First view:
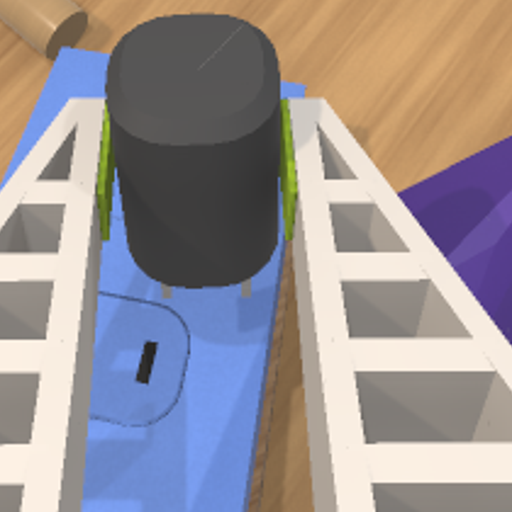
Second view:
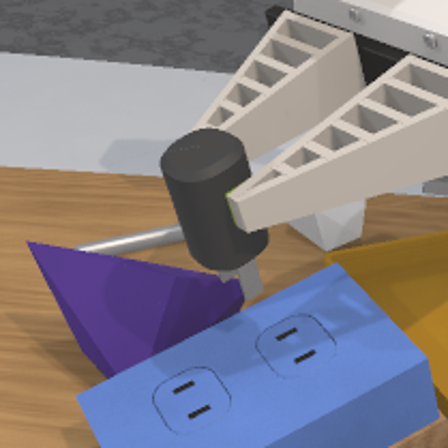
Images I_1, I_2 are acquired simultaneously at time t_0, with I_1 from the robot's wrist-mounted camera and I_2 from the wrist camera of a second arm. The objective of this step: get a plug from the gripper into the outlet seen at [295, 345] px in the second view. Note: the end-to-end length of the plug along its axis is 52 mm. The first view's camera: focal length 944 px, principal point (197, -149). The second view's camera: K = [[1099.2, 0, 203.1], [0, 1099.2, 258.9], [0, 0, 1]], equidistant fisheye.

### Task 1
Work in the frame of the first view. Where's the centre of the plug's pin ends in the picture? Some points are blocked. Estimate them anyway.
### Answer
(206, 280)
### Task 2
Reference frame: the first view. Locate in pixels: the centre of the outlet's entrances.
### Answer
(110, 354)
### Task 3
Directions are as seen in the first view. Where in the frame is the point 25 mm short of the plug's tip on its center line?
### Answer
(200, 188)
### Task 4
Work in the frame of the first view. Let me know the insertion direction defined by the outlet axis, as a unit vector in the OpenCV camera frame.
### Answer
[0.00, 0.82, 0.57]
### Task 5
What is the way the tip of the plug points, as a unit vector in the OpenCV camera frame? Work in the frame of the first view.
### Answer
[0.04, 0.81, 0.58]
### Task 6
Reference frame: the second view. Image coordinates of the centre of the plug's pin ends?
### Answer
(242, 286)
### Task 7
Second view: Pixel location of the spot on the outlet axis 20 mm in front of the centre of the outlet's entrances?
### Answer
(280, 297)
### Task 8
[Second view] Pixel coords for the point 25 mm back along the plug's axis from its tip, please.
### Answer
(223, 223)
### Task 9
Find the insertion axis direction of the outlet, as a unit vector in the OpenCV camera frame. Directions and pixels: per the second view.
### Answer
[0.28, 0.75, 0.59]
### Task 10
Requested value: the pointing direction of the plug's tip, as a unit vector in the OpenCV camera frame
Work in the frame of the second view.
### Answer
[0.25, 0.74, 0.62]
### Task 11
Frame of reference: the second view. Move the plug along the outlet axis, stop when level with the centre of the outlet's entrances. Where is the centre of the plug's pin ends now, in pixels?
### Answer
(257, 327)
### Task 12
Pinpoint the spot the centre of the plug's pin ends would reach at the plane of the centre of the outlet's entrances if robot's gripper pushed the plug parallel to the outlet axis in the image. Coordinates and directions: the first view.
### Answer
(206, 337)
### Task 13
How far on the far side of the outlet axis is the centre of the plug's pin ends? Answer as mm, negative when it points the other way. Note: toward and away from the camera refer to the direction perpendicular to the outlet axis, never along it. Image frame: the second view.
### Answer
+14
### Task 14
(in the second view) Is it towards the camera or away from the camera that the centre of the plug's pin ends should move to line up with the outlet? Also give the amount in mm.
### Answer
14 mm towards
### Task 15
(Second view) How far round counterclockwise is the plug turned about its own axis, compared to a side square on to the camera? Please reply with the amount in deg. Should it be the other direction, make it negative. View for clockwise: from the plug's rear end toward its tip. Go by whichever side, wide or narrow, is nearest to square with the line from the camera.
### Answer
+25.5
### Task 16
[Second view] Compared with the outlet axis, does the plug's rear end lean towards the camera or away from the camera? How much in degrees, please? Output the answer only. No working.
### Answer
1.9° towards
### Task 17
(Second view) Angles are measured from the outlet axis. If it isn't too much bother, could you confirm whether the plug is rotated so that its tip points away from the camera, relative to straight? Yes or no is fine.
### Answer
Yes
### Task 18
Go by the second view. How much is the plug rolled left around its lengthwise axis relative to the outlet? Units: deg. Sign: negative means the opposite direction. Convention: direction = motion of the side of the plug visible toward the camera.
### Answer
-11.9
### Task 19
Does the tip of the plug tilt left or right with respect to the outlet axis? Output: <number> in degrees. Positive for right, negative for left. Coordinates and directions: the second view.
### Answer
-1.5
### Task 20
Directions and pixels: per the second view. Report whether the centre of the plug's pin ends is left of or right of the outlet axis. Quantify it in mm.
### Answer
10 mm left
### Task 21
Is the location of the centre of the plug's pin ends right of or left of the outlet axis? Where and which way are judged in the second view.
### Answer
left
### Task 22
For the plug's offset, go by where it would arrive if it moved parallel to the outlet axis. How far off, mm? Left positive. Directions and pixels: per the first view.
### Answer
-17 mm
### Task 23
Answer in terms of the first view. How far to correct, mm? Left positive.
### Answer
17 mm
